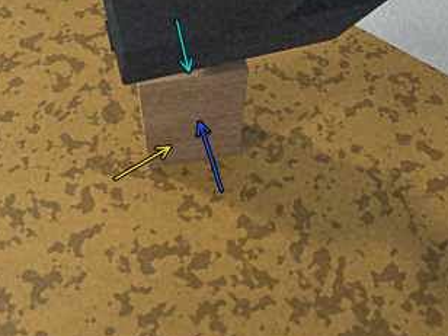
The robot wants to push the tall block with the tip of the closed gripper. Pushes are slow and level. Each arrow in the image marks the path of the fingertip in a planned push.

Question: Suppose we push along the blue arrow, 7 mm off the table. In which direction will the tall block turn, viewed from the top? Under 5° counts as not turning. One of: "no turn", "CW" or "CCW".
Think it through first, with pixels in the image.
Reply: The push goes from [221, 191] to [199, 122].
In the image, it goes mostly up.
The center of mass is at [189, 103]. Projected to the push's height, it's at [190, 136].
The push's line passes right of the center of mass.
Pushing up, right of the center of mass, turns it counterclockwise.
Answer: CCW
